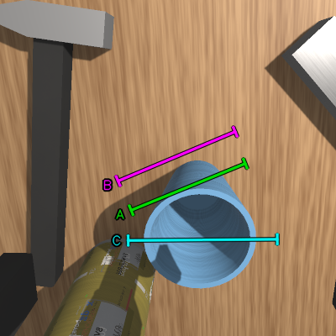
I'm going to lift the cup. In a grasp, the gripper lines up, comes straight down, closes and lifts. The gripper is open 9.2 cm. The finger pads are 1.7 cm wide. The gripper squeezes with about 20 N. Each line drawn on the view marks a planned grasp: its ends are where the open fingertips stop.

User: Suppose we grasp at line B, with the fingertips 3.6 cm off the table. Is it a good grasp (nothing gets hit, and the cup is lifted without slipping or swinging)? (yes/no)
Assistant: no
